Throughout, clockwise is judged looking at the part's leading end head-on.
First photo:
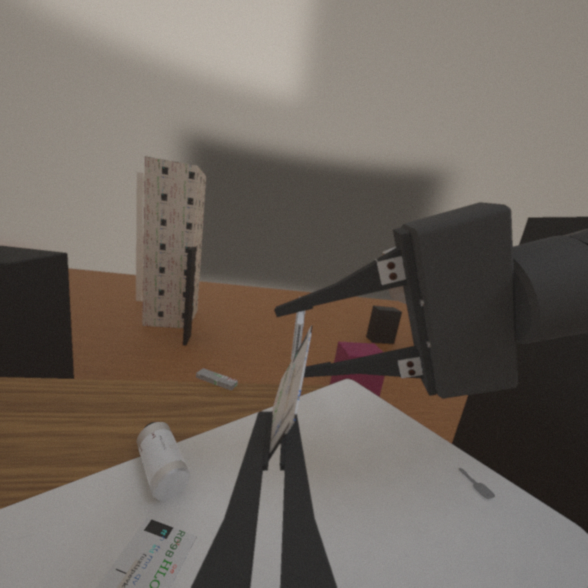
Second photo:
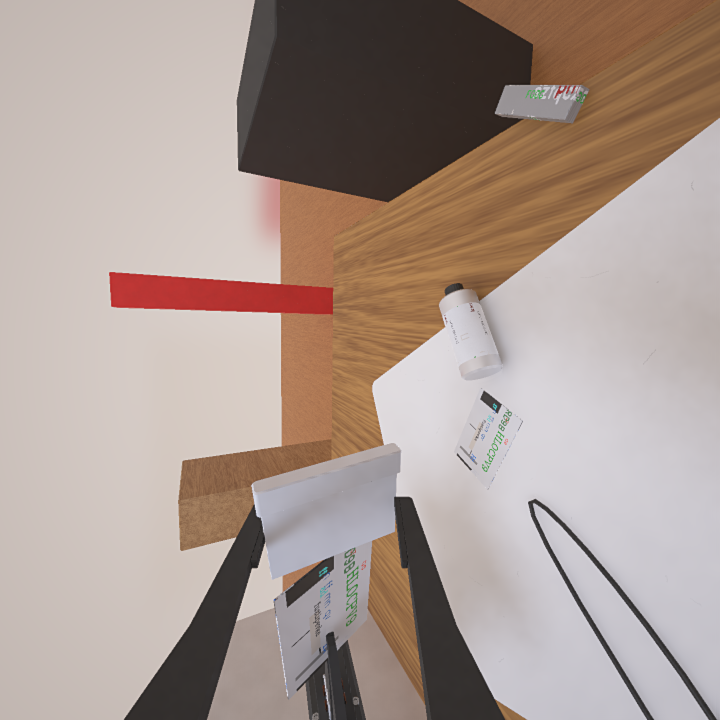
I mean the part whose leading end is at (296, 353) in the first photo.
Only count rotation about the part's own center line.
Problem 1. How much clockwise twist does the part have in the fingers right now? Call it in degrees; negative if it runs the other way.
-26
